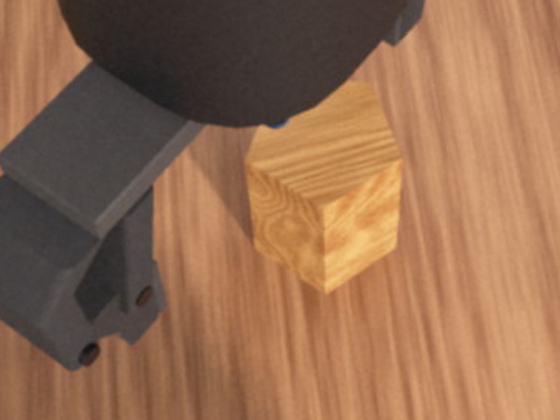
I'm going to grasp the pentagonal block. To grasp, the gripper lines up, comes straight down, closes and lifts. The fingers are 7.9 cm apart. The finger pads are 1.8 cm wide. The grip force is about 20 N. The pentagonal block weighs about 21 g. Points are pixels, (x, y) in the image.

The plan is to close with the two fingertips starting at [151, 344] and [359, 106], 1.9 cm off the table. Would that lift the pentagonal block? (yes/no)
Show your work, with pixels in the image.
Way in: clear.
The fingers overlap it by 2.4 cm from their tips.
Width at the pads: 3.2 cm
Once gripped, the pads press on it head-on.
Weight: about 21 g
Center of mass: [324, 184], 0.8 cm horizontally from the middle of where it's gripped
The pads can hold that.
Answer: yes
